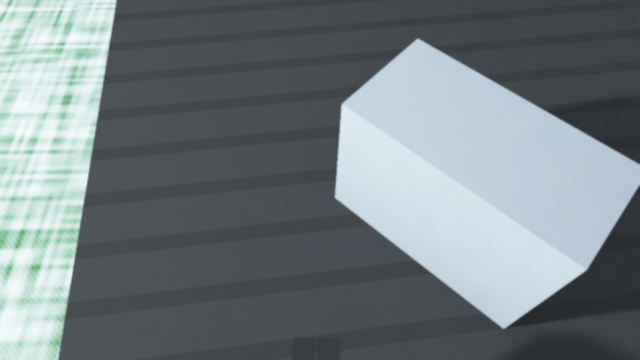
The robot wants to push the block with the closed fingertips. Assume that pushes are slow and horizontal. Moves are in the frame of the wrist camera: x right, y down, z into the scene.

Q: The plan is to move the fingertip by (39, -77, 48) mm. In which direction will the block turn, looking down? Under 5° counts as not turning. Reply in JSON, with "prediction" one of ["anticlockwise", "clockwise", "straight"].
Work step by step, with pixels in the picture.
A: The push goes from (315, 355) to (424, 91).
In the picture, it goes mostly up.
The center of mass is at (461, 186). Projected to the push's height, it's at (470, 169).
The push's line passes left of the center of mass.
Pushing up, left of the center of mass, turns it clockwise.
Answer: {"prediction": "clockwise"}
